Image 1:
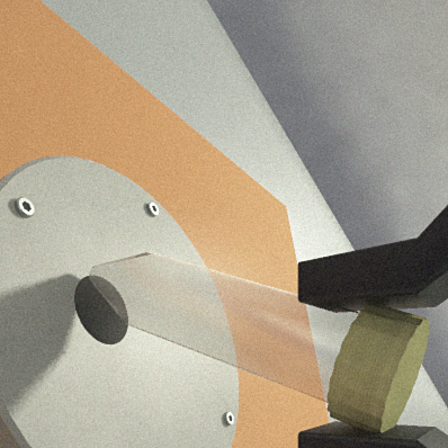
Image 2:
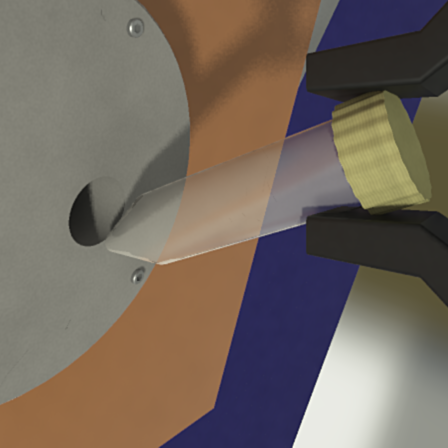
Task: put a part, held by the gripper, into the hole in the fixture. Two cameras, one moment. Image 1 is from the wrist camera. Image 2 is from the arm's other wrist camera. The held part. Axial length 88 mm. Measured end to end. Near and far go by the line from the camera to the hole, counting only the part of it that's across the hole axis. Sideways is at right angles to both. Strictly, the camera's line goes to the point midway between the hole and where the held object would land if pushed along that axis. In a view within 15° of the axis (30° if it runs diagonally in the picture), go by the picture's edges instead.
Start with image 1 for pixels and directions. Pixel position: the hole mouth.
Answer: x=102, y=309
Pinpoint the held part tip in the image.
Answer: x=95, y=274
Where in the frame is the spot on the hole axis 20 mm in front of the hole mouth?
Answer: x=156, y=287
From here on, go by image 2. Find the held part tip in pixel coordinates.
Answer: x=111, y=243
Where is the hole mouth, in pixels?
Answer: x=98, y=211
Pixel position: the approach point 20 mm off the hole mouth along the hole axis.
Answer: x=151, y=233
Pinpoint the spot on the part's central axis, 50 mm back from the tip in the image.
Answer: x=254, y=194
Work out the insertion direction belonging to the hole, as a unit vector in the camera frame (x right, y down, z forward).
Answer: [-0.85, -0.24, 0.48]
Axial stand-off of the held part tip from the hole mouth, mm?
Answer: 3.4 mm
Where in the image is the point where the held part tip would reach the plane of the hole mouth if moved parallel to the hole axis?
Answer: x=103, y=239
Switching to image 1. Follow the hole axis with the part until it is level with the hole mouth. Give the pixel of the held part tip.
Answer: x=87, y=278
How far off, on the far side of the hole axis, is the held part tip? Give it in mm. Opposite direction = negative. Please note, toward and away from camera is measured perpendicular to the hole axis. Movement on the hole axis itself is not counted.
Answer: 0.0
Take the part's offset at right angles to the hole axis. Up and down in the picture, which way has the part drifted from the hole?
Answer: Up
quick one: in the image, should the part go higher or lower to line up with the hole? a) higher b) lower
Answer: b
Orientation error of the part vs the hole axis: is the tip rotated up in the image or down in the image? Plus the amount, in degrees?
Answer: Up, 30°
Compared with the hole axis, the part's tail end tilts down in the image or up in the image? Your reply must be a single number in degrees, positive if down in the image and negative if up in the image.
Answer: +30
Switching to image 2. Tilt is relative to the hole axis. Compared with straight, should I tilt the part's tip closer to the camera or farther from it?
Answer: Closer to the camera.
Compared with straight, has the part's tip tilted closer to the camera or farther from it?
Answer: Farther from the camera.
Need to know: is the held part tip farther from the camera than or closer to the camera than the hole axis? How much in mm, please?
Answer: Farther, 7.2 mm
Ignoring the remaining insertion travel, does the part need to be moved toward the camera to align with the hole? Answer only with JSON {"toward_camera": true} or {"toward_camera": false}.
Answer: {"toward_camera": true}
